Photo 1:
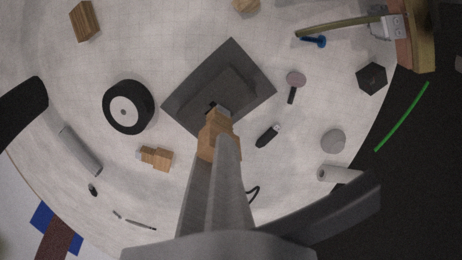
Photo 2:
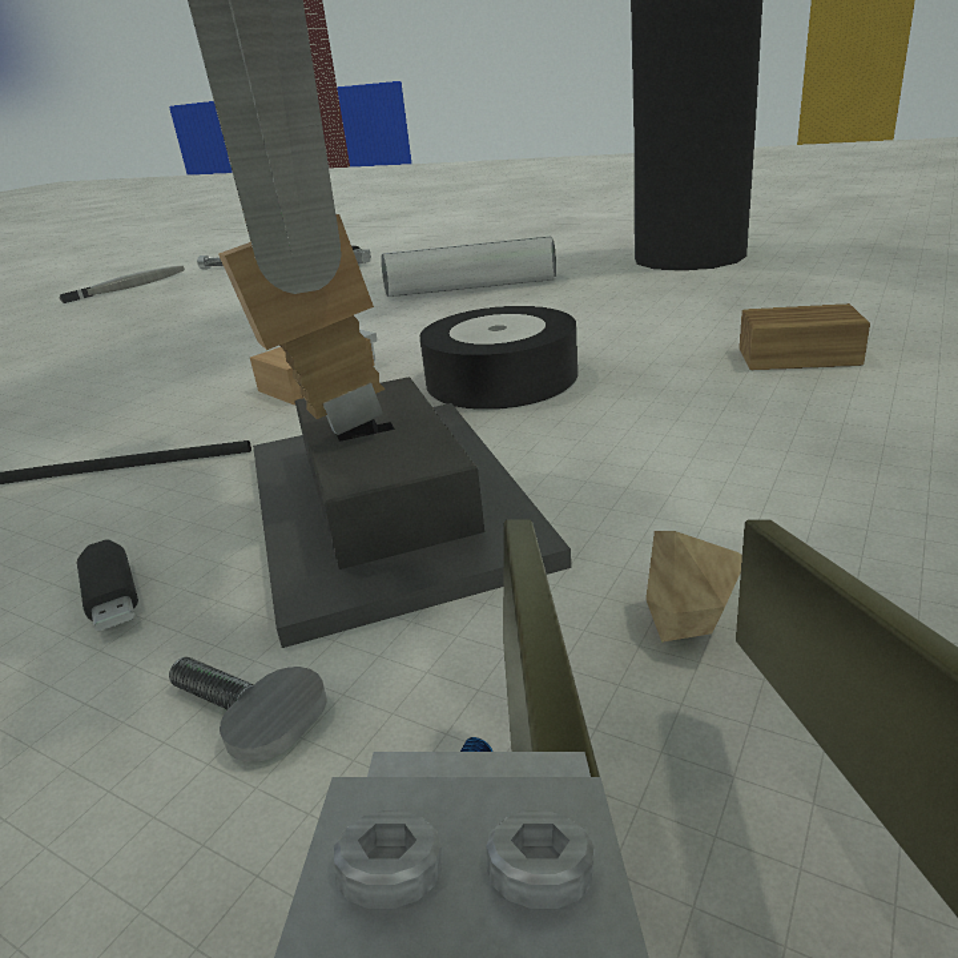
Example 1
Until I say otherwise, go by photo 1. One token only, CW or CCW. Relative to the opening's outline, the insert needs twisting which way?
CW
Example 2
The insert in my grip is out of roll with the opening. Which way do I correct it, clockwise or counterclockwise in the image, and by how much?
Clockwise, by 7.4°.
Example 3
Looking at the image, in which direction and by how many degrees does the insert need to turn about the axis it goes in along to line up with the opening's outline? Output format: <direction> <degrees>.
clockwise 7.4
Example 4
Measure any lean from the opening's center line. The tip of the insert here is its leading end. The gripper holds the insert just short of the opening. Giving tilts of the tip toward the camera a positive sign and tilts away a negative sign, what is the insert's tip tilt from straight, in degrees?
+10.6°
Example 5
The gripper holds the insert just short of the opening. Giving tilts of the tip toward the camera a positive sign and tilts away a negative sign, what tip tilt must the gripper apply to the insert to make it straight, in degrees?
-10.6°
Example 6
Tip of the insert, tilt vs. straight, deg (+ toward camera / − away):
10.6°
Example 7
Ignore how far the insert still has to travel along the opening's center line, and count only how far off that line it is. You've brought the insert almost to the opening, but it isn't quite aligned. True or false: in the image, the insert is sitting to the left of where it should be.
False
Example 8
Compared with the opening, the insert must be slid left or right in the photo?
Left
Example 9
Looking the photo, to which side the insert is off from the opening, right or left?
Right
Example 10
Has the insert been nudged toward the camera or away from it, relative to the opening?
Toward it
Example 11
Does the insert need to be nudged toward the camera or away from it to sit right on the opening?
Away from it
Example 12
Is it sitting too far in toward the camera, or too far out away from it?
Too far in toward the camera
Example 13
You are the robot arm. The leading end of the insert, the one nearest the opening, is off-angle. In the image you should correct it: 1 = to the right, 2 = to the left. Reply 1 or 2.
1
